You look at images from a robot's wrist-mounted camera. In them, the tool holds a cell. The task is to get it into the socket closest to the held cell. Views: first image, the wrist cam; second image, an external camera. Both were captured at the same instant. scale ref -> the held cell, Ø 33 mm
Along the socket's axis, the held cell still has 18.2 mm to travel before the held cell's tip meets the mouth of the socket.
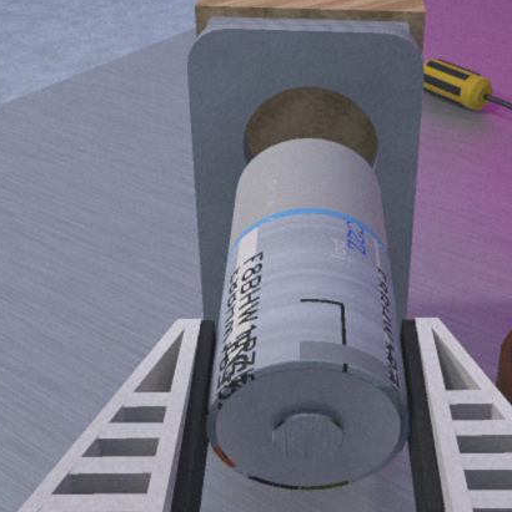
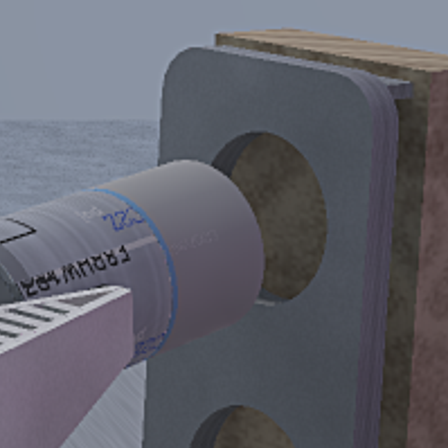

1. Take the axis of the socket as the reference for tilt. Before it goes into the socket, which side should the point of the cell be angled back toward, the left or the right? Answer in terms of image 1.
It should be angled back toward the right.
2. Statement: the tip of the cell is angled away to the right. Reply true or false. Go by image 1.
false
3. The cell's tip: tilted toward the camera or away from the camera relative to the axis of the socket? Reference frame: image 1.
Toward
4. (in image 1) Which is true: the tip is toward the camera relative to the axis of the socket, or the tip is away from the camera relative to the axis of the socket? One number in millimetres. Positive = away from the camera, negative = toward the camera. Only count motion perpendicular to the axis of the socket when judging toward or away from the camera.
2.9
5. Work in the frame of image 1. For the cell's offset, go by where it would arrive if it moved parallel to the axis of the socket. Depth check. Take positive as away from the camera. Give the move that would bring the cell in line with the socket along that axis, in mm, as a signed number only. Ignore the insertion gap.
-2.9
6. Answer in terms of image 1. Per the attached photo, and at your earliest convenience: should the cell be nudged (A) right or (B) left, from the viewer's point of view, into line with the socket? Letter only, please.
B
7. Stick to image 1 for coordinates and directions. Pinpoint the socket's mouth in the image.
[310, 149]
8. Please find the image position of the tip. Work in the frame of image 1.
[308, 197]
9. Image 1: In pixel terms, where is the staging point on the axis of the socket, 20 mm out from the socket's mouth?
[304, 189]
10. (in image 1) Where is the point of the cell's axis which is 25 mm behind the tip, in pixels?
[308, 273]
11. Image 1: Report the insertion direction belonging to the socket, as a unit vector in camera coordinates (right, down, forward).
[0.05, -0.41, 0.91]
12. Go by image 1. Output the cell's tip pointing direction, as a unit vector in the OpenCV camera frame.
[-0.02, -0.51, 0.86]
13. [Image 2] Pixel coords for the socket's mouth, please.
[262, 218]
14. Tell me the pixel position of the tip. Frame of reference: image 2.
[198, 244]
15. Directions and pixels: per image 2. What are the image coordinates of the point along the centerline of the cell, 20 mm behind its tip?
[127, 270]
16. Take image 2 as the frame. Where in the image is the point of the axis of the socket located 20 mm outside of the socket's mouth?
[190, 229]
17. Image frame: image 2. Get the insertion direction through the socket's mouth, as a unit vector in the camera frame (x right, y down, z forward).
[0.64, -0.03, 0.76]
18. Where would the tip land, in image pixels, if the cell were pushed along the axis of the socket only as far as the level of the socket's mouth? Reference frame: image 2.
[264, 233]
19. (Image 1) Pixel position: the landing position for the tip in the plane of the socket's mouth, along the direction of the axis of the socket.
[313, 159]
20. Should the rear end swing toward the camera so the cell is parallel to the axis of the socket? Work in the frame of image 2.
No
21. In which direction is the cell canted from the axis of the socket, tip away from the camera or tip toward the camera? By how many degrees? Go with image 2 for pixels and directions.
2° away
